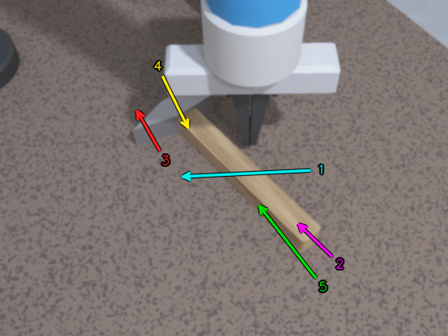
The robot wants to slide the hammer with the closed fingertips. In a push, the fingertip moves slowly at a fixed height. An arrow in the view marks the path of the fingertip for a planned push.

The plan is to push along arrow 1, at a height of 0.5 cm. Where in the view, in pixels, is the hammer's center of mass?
(189, 115)

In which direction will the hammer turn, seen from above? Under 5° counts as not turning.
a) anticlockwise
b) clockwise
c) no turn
b
